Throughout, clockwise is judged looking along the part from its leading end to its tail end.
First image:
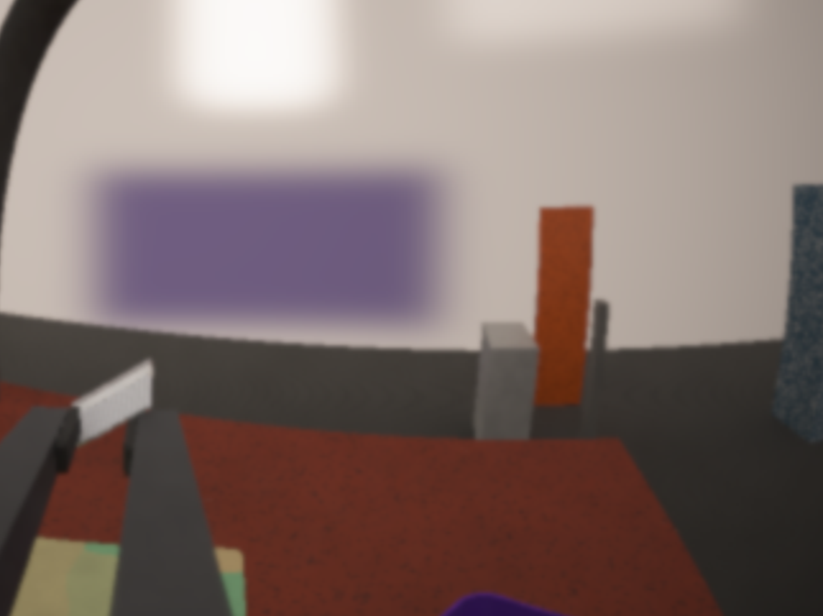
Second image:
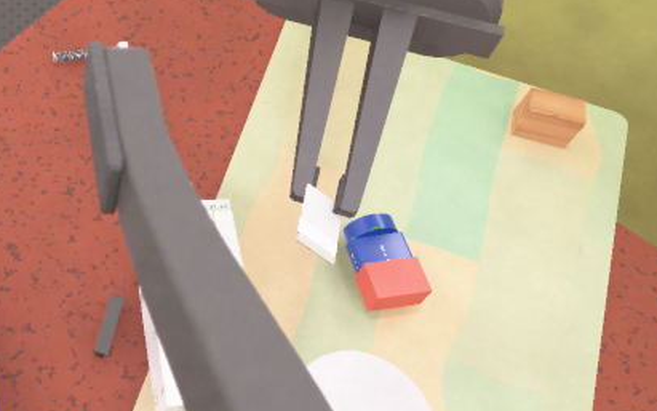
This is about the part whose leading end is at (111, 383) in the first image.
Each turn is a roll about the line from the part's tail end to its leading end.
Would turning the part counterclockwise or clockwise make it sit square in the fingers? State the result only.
counterclockwise
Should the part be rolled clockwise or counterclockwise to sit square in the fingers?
counterclockwise
